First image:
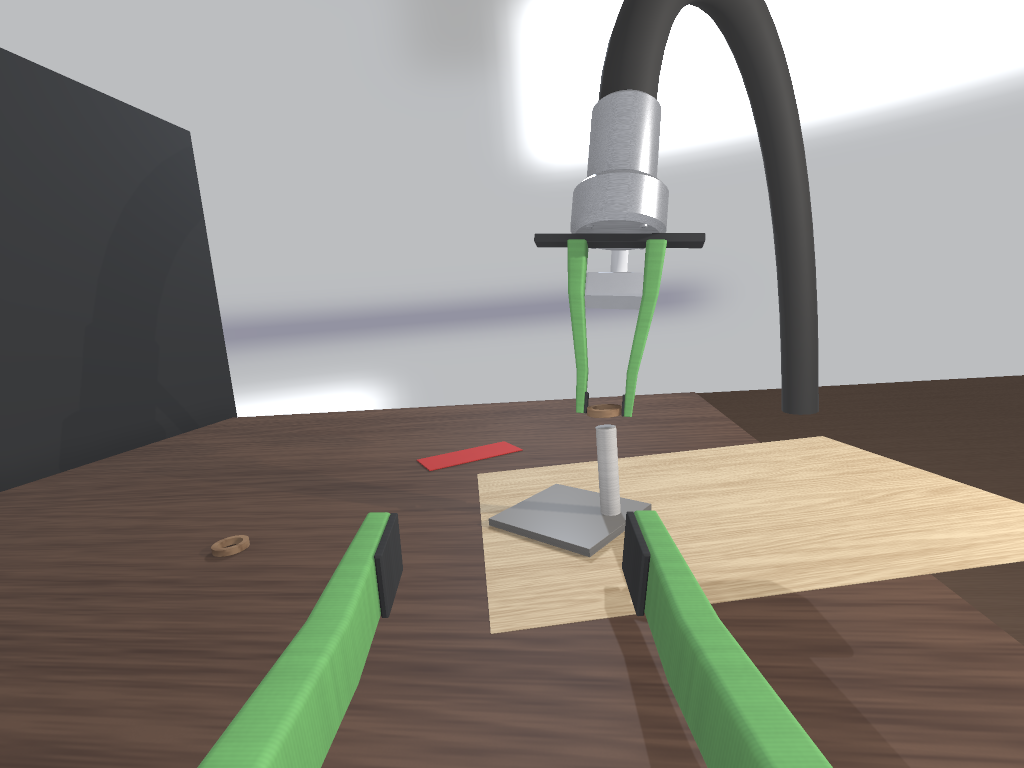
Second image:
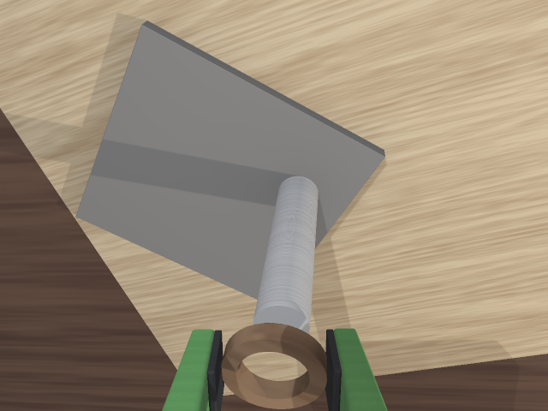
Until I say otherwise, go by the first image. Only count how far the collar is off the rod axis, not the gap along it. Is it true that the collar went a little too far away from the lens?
No
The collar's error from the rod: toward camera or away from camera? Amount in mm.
Toward camera, 1 mm.
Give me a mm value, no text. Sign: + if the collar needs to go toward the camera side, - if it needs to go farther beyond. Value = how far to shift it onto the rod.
-1
